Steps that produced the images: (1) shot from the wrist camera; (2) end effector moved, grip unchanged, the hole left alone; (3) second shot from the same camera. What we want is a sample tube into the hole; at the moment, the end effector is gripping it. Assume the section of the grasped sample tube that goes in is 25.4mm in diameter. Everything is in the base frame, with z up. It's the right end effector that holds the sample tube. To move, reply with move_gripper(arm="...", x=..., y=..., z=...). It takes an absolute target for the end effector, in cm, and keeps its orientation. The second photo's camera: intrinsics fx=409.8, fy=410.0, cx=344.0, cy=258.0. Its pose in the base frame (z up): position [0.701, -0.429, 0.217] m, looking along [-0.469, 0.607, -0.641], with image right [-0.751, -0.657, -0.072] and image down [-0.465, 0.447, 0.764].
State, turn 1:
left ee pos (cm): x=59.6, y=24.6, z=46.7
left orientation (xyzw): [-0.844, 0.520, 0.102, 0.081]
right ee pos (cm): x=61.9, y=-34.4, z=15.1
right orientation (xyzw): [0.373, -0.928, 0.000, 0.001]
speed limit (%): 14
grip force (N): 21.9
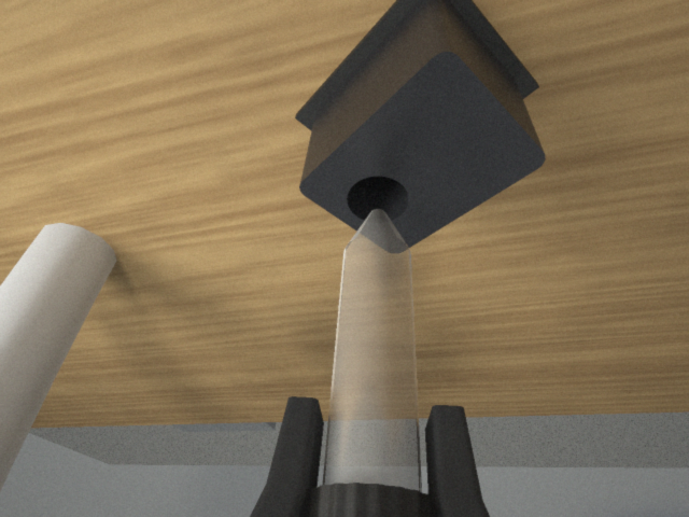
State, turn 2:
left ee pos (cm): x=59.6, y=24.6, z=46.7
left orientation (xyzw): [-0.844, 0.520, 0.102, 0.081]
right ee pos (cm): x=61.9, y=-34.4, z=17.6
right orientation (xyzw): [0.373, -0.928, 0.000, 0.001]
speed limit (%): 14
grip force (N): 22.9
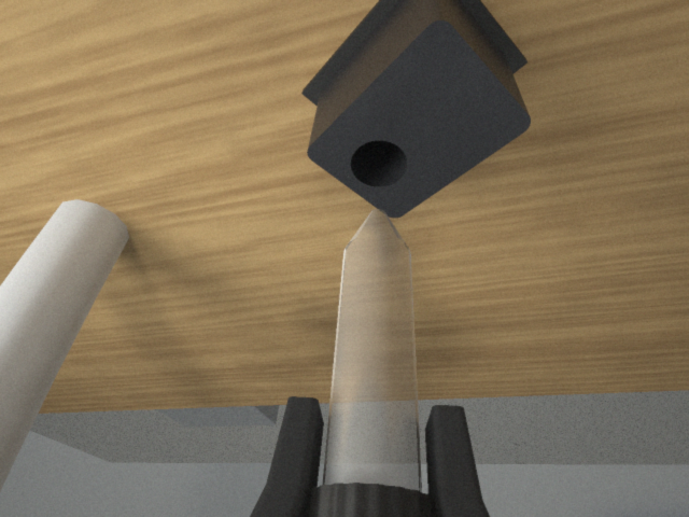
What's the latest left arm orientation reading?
[-0.844, 0.520, 0.102, 0.081]
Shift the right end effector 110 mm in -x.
move_gripper(arm="right", x=50.9, y=-34.4, z=17.6)
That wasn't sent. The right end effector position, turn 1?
x=61.9, y=-34.4, z=15.1
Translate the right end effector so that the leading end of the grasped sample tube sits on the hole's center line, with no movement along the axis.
move_gripper(arm="right", x=61.9, y=-34.3, z=17.6)
